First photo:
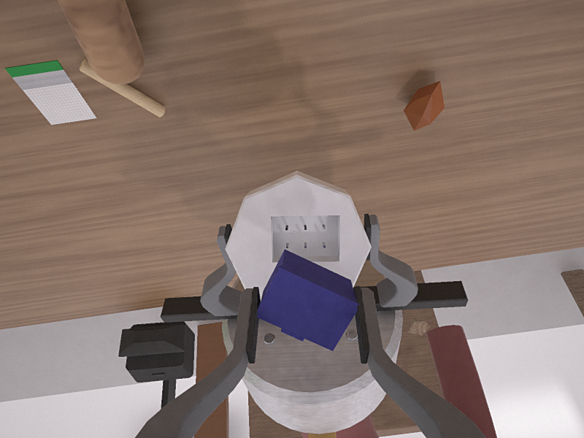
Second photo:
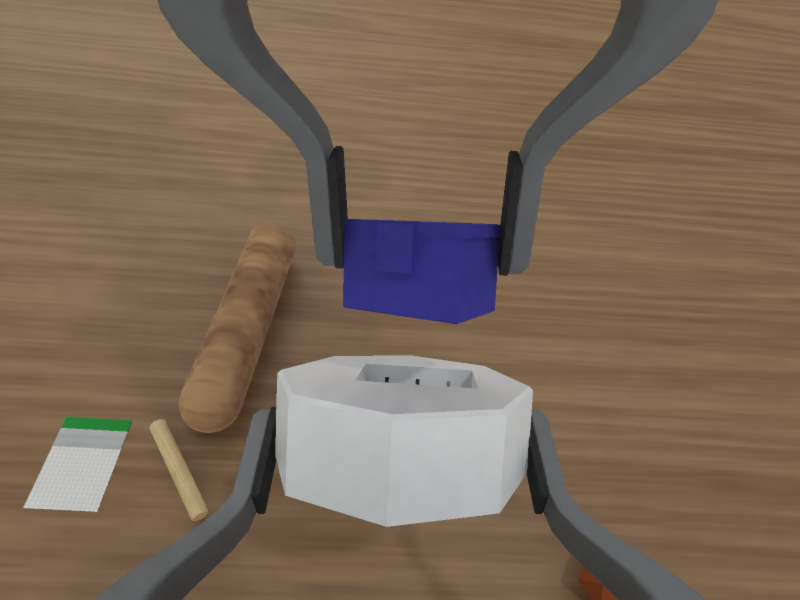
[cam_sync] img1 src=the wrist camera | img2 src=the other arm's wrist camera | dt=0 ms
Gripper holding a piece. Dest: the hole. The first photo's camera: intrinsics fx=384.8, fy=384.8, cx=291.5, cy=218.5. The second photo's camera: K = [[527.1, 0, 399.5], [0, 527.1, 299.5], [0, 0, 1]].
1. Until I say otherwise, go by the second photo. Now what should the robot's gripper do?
Swing the piece's tail end 4° away from the camera, pivoting on its leading end. Roll it 27° counterclockwise, as seen from its tail end. Shift the piece 10.2 mm away from the camera. Then push it straight in.
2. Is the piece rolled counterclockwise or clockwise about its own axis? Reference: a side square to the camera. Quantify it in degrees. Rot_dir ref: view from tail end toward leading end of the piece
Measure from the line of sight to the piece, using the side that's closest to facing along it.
clockwise, 29°
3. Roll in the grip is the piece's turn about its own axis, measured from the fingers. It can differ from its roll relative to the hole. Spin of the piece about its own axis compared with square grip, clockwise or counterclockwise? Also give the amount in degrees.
clockwise, 27°
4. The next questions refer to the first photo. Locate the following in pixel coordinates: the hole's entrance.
[305, 239]
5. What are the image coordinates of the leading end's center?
[306, 285]
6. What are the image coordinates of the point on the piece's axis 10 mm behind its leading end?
[306, 301]
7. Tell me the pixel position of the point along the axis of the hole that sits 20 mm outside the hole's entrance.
[306, 258]
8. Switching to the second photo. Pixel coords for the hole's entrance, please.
[417, 375]
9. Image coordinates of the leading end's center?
[419, 309]
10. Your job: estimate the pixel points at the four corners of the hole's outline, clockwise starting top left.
[366, 363], [472, 370], [478, 388], [354, 380]
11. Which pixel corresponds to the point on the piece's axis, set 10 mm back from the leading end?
[421, 249]
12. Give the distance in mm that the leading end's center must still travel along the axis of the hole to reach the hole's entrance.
13.3 mm
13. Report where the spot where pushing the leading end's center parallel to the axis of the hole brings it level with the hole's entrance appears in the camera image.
[415, 388]
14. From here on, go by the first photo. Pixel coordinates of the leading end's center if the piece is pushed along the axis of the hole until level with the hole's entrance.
[306, 269]
